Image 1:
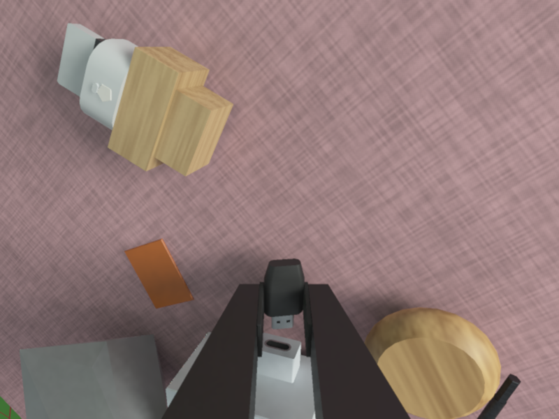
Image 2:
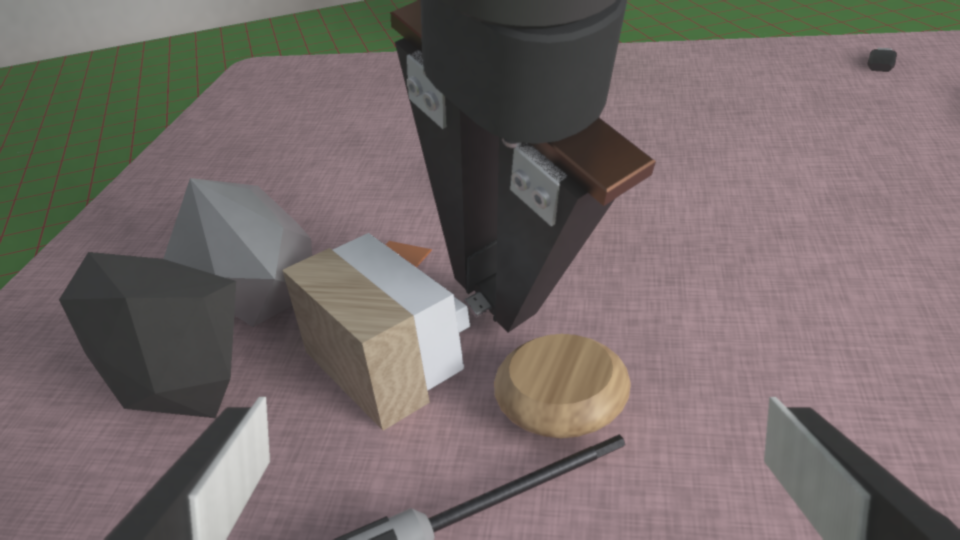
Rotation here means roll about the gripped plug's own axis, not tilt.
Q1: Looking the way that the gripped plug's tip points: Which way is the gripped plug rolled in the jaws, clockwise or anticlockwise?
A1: Anticlockwise
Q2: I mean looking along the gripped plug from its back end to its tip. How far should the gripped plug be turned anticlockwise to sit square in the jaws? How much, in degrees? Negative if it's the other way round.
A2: -10
